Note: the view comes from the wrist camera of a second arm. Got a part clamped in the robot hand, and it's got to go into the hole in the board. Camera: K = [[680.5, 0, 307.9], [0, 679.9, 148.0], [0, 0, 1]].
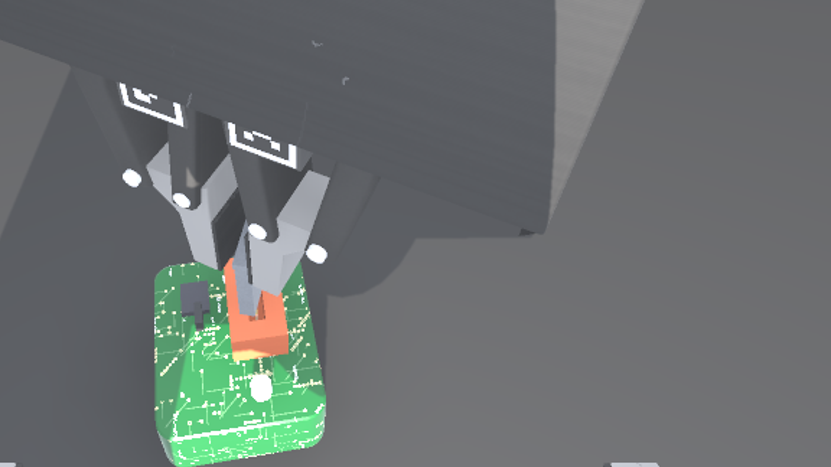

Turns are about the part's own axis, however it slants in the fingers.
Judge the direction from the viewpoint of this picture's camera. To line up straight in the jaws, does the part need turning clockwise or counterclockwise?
Clockwise
